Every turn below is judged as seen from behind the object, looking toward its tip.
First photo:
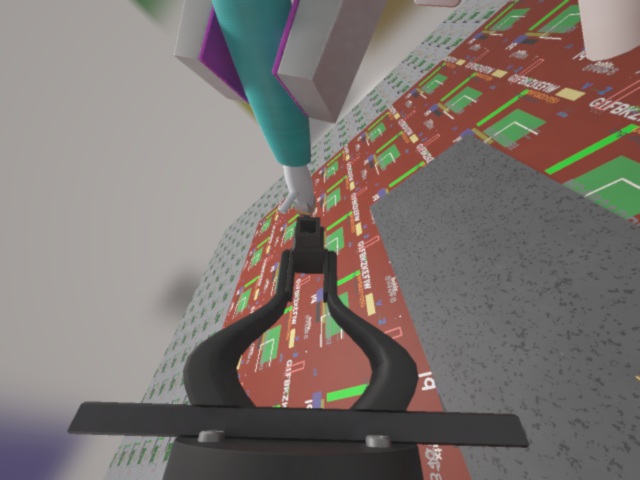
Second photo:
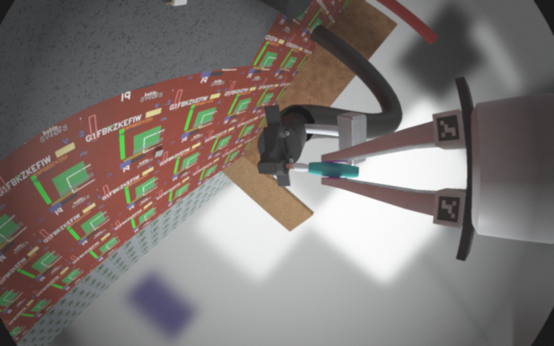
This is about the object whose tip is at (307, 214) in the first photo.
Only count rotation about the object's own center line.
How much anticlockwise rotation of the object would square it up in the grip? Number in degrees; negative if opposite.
-3
